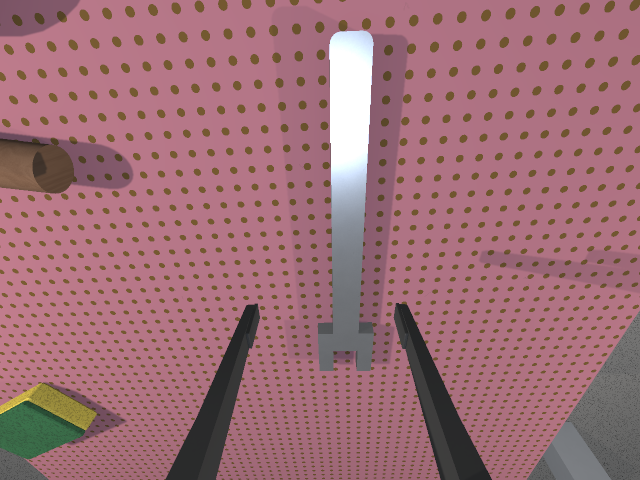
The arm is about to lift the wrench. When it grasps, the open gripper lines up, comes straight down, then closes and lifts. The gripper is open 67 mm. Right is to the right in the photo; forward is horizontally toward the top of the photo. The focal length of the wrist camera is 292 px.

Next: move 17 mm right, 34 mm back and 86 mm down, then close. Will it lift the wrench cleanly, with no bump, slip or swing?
Yes
